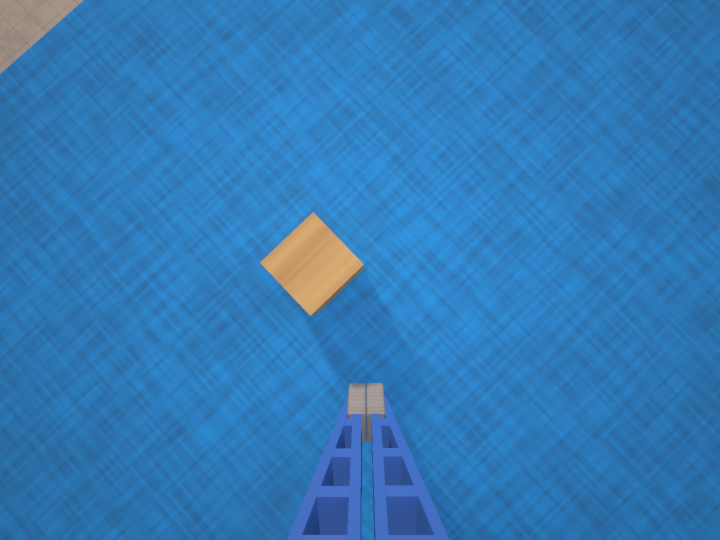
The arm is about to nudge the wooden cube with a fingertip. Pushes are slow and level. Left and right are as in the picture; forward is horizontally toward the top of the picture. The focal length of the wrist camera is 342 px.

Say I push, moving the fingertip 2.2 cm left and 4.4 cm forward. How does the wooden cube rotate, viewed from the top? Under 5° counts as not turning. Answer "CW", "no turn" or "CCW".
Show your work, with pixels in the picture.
The push goes from [366, 396] to [313, 291].
In the picture, it goes mostly up.
The center of mass is at [316, 266].
The push's line passes left of the center of mass.
Pushing up, left of the center of mass, turns it clockwise.
Answer: CW
